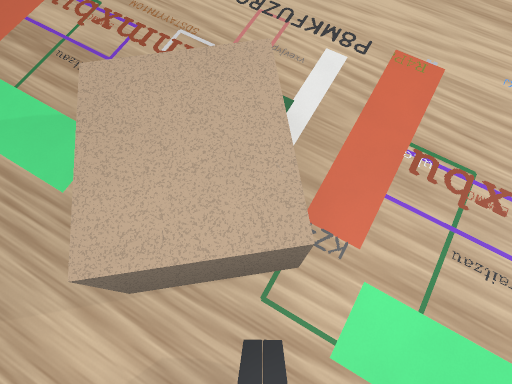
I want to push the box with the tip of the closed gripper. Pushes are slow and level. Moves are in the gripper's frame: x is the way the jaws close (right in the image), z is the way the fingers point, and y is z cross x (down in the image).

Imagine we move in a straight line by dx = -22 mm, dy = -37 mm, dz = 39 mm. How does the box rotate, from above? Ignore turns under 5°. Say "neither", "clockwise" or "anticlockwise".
neither

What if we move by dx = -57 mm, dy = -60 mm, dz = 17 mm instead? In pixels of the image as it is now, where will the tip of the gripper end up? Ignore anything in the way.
(114, 202)

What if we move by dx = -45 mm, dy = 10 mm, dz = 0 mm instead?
(158, 365)
